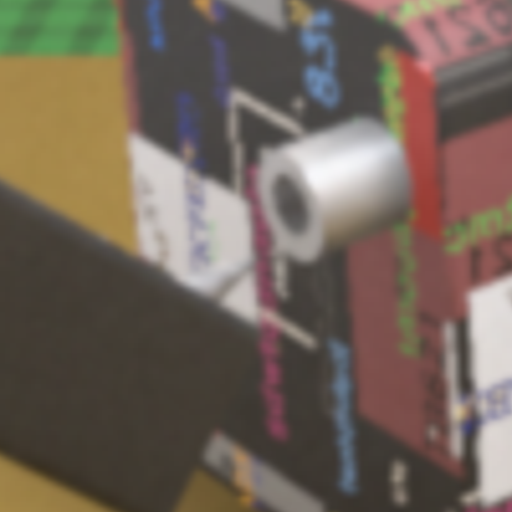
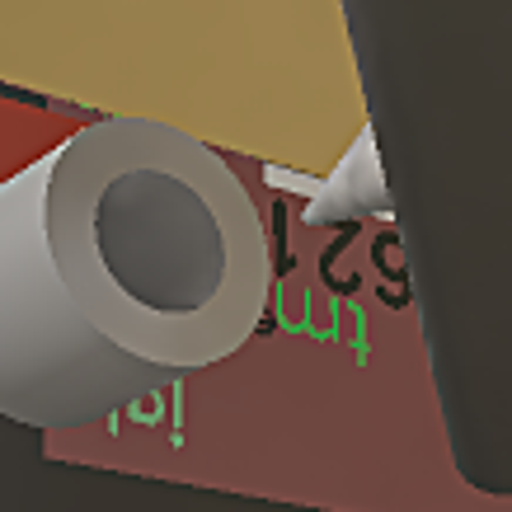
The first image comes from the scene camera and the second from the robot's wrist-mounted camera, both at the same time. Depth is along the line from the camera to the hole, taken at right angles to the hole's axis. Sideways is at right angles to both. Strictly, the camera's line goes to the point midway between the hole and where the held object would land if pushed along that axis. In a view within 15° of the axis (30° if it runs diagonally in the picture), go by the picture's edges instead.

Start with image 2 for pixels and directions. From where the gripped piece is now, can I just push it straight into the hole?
Not yet. Swing the gripped piece's back end 2 deg toward the bottom of the picture and 7 deg to the near side, pivoting on its tip. Shift the gripped piece 2 mm toward the top of the picture and 3 mm to the near side. Then guide it straight in.
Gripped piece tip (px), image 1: [251, 262]
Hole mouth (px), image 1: [290, 205]
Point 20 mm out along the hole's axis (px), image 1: [107, 274]
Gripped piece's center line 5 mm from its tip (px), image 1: [210, 285]
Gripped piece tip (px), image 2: [309, 218]
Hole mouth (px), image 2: [161, 241]
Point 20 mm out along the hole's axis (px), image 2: [460, 67]
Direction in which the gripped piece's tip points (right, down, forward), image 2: [-0.73, 0.28, 0.62]
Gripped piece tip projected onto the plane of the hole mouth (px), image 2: [242, 254]
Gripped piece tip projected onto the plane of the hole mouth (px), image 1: [295, 245]
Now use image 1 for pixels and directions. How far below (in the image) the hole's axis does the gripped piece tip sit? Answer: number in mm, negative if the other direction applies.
4
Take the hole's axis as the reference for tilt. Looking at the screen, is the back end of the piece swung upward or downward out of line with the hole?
downward
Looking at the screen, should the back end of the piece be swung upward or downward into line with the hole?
upward
